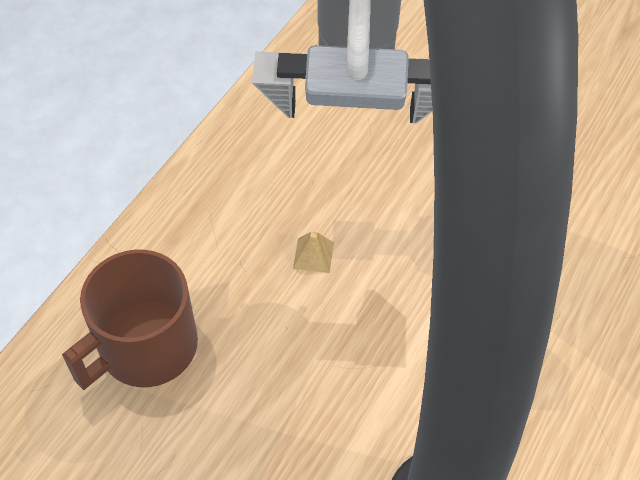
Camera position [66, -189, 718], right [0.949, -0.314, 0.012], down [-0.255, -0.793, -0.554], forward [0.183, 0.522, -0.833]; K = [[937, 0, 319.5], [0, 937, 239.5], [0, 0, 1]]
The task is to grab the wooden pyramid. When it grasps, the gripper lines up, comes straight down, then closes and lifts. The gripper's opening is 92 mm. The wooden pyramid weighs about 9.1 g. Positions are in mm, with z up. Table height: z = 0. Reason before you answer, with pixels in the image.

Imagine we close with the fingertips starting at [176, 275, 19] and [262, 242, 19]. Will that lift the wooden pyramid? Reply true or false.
Open fingertips: [264, 230] and [366, 235]
Their height above the table: 19 mm
Way in: clear.
The fingers overlap it by 14 mm from their tips.
Width at the pads: 17 mm
Once gripped, the pads press on it about 25° from head-on.
Weight: about 9.1 g
Center of mass: [313, 249], 6 mm horizontally from the middle of where it's gripped
The pads can hold that.
Answer: true
